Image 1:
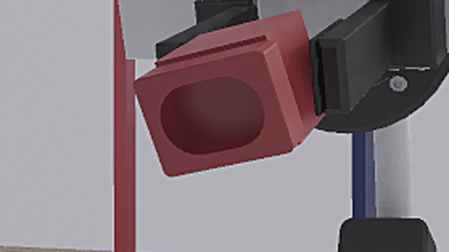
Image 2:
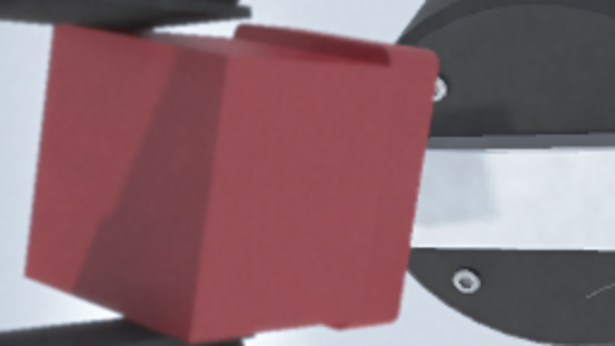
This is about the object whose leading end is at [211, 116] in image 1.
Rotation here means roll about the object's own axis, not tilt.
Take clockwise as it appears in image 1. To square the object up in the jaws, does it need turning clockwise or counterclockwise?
clockwise
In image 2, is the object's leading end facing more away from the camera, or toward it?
away
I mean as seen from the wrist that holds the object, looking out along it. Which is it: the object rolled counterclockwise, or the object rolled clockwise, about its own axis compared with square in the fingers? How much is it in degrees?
clockwise, 12°
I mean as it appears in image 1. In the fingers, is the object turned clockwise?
no
